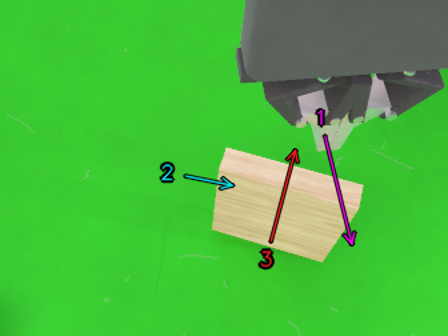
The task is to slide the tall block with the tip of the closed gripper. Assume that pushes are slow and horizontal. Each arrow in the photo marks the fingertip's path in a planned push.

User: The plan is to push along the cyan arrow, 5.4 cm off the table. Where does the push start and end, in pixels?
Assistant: From (185, 176) to (232, 185)

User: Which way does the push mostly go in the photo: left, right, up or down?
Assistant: right

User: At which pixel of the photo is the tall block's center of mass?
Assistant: (278, 210)

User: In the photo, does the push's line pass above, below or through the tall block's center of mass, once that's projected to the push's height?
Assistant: Through it

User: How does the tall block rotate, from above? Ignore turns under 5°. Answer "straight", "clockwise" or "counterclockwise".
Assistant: straight
